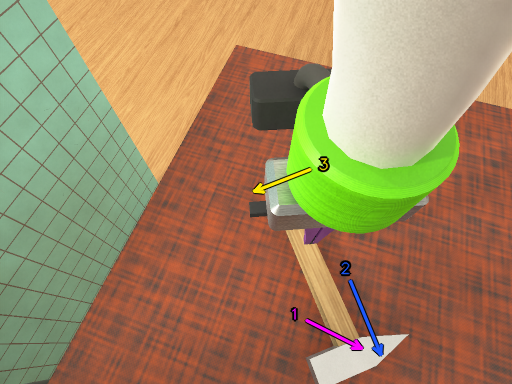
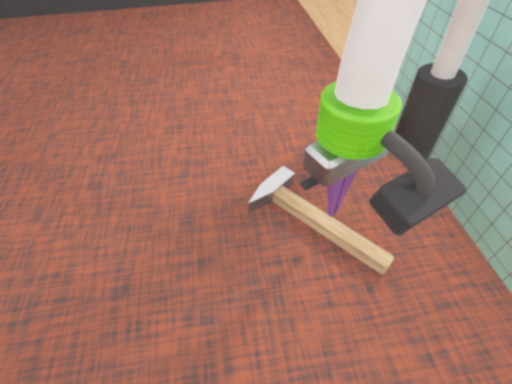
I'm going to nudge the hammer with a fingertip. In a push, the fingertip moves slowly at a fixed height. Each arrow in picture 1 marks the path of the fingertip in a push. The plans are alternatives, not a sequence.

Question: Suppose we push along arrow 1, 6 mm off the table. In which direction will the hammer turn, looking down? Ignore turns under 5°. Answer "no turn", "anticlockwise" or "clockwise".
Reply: clockwise

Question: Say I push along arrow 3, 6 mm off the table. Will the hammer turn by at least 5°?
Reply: Yes.

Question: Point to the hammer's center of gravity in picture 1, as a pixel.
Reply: [344, 342]
